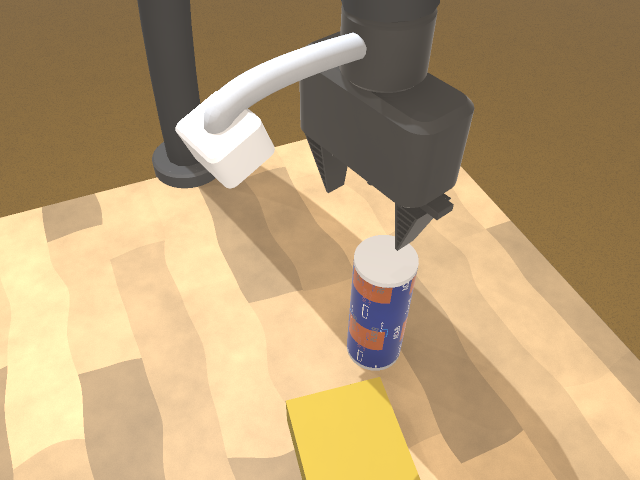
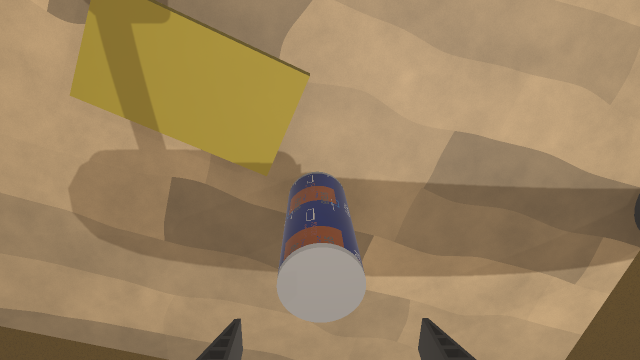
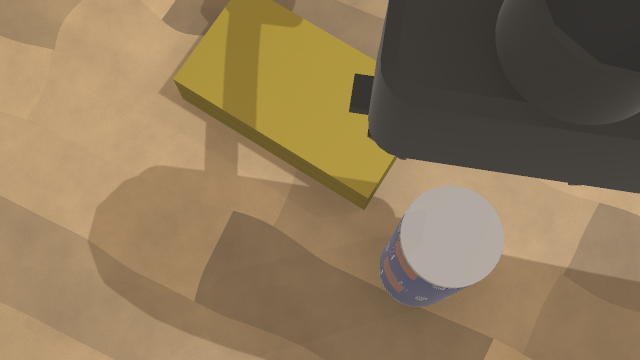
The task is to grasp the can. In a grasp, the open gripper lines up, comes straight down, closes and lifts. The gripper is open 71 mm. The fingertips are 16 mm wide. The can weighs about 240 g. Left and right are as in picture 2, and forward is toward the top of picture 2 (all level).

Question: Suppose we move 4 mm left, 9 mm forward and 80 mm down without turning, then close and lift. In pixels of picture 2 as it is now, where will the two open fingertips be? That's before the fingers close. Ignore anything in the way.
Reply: [257, 223] and [375, 223]

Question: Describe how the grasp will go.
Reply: A finger catches its edge, and pushes it aside.

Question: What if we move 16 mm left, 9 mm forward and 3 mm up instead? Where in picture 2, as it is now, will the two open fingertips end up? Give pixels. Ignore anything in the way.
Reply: [195, 323] and [382, 322]

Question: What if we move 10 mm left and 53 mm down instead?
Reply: [240, 260] and [372, 260]
